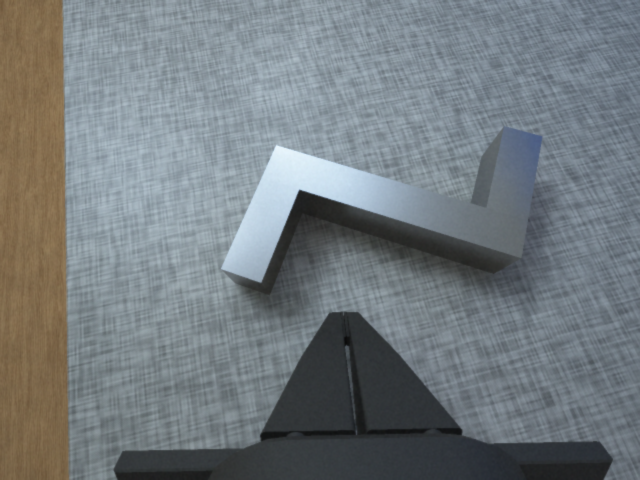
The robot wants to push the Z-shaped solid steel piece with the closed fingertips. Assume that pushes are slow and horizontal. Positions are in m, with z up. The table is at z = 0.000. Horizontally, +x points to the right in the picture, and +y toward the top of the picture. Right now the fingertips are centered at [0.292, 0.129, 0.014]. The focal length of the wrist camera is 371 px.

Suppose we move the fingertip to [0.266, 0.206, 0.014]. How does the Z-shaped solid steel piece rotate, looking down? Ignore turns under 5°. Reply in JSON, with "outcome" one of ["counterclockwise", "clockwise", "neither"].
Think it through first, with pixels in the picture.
The push goes from [343, 316] to [289, 167].
In the picture, it goes mostly up.
The center of mass is at [386, 210].
The push's line passes left of the center of mass.
Pushing up, left of the center of mass, turns it clockwise.
Answer: {"outcome": "clockwise"}

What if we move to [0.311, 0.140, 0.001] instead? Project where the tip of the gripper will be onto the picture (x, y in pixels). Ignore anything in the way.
[379, 297]

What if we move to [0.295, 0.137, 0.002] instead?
[347, 303]

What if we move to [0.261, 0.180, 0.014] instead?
[278, 213]
